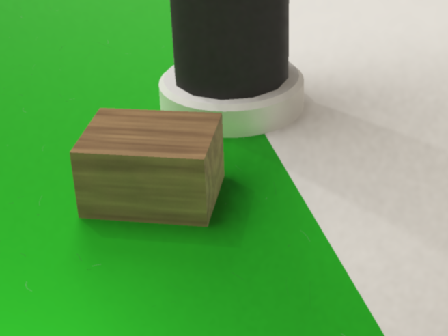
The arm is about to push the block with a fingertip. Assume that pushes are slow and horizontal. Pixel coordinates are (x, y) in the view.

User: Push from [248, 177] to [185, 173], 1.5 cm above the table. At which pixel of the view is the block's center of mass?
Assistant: [151, 164]

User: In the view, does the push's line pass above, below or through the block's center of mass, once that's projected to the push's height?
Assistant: Through it

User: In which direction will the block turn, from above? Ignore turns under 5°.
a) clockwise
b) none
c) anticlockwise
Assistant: b
